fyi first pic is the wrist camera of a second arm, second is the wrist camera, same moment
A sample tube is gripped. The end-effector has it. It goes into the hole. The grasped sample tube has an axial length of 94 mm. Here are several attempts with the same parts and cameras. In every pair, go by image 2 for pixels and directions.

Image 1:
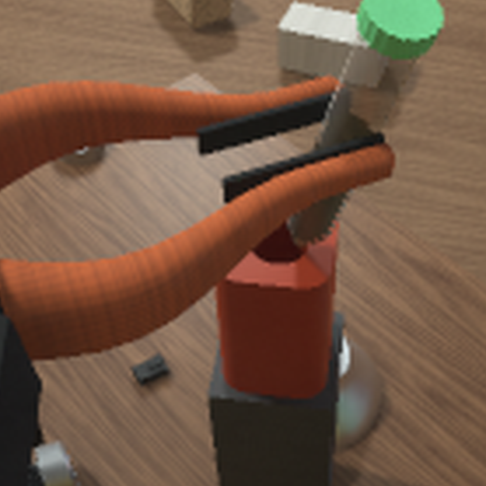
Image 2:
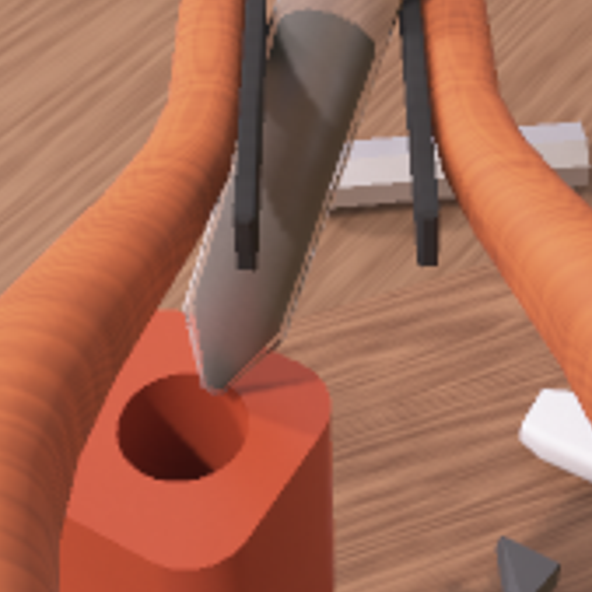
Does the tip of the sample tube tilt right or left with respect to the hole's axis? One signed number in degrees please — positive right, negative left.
-17
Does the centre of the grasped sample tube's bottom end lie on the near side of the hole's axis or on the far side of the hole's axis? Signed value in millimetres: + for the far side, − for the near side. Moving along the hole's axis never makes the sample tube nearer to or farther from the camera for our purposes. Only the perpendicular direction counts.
4
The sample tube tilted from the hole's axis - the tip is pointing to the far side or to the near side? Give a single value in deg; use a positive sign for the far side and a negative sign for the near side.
-3
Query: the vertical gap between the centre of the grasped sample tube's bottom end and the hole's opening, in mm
2

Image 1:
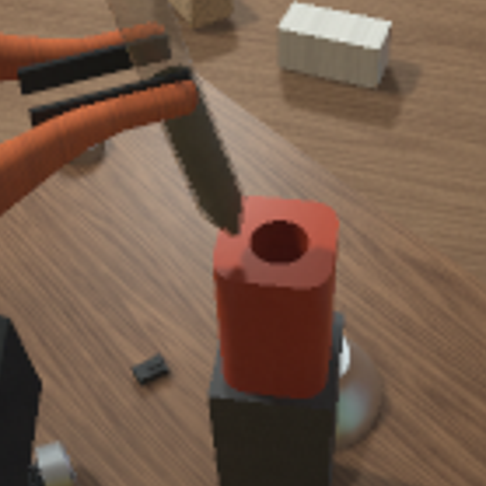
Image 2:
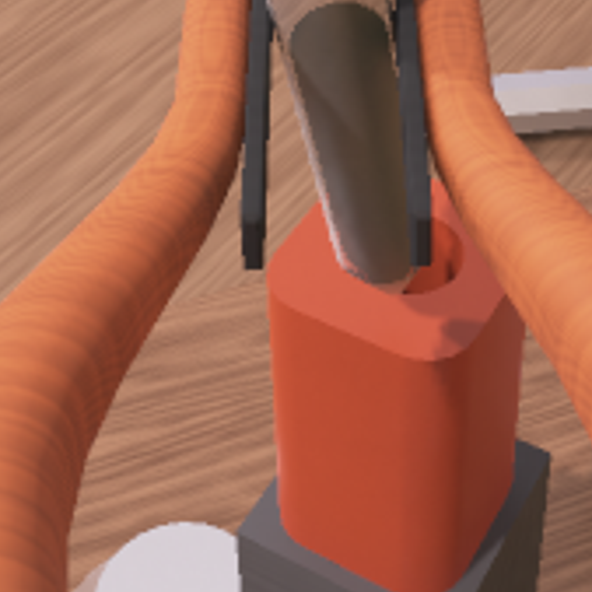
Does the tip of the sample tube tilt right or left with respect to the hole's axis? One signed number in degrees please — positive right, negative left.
7
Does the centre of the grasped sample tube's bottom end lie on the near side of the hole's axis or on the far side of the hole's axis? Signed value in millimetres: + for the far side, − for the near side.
-12
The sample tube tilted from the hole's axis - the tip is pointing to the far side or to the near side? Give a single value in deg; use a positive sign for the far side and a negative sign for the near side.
13
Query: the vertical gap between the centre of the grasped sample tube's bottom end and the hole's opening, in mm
6
